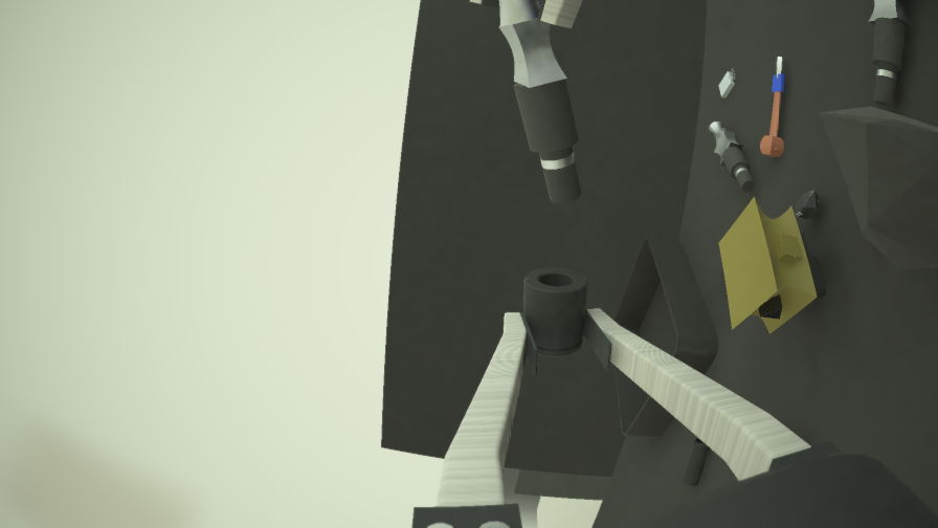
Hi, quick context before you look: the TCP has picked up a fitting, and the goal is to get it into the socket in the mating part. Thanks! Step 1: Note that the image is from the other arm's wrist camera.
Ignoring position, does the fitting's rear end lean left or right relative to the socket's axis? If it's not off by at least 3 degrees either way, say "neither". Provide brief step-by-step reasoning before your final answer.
Tip at (565, 196)
50 mm back along its center line: (533, 60)
If it were straight, that would be at (567, 56)
The difference has a component of 32.8 px left
At about 2.99 px/mm, that's 32.8 / 2.99 = 11.0 mm
Its rear end leans asin(11.0 / 50) = 13° that way, so its tip points right
Answer: Left
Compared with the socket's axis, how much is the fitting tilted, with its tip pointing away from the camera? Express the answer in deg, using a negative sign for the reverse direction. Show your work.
If it were straight, the fitting would be seen about 78° from end-on
It's seen about 66° from end-on
Its rear end leans 78 - 66 = 12° towards the camera, so its tip points away from the camera
Answer: 12
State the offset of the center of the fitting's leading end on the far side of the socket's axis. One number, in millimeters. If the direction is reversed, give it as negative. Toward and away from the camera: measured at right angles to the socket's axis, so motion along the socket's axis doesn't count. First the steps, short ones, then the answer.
Tip at (565, 196), socket at (556, 278)
Gap along the axis ≈ 25.8 mm
Pushed straight in, it lands at (562, 264)
Its miss has a component of 14.9 px away from the camera
Scale that way ≈ 1.0 px/mm
Offset = 14.9 / 1.0 = 14.9 mm
Answer: 14.9
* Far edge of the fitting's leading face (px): (565, 191)
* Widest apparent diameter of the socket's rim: 35 px
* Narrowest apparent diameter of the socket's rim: 13 px
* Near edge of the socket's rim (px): (555, 285)
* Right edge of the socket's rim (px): (573, 279)
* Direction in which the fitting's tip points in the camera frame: [0.28, 0.83, 0.48]
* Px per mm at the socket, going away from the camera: 1.1
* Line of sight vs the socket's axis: 68 degrees
